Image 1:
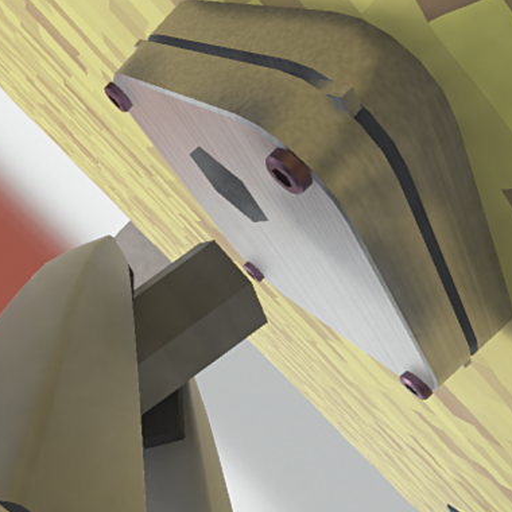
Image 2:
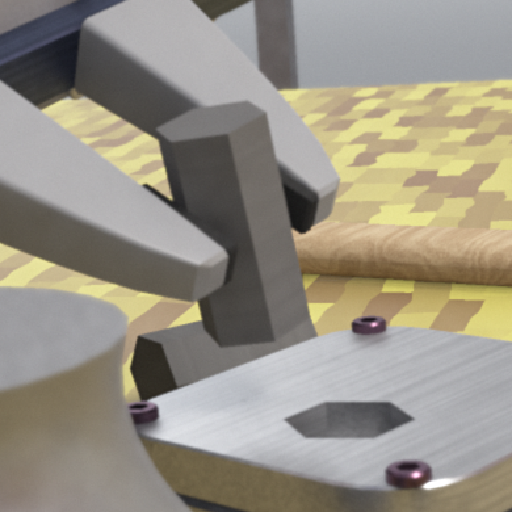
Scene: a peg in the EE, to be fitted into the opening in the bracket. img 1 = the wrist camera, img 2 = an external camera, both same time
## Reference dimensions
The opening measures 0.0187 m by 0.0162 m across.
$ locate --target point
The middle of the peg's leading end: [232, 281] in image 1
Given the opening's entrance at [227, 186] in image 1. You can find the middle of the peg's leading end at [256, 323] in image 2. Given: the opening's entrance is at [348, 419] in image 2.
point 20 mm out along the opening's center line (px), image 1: [142, 274]
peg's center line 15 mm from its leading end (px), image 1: [149, 341]
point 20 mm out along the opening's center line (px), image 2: [339, 280]
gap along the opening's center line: 11.8 mm
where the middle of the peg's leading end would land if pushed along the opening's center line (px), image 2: [262, 400]
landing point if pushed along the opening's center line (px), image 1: [291, 222]
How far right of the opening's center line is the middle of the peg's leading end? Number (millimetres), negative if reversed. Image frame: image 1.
10.8
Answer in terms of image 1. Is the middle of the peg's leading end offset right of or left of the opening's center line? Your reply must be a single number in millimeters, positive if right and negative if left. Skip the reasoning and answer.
10.8
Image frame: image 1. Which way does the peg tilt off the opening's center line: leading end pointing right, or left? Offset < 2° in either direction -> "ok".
right
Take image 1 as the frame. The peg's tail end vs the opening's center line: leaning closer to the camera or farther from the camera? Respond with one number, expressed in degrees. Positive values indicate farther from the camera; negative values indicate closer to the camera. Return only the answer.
-7
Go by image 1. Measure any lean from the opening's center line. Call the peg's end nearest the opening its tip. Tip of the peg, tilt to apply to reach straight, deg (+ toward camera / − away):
7°
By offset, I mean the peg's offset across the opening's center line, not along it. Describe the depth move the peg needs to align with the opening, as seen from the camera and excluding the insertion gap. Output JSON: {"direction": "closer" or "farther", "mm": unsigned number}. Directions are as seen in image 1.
{"direction": "farther", "mm": 12.6}
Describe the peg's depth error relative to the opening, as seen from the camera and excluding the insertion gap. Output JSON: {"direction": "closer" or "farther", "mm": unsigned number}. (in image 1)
{"direction": "closer", "mm": 12.6}
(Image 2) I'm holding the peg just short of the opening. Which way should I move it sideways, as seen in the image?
Right.
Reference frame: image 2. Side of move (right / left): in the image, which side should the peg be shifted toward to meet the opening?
Right
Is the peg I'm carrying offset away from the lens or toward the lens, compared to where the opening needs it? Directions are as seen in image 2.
It's offset away from the lens.
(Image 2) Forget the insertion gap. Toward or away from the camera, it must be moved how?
Toward the camera
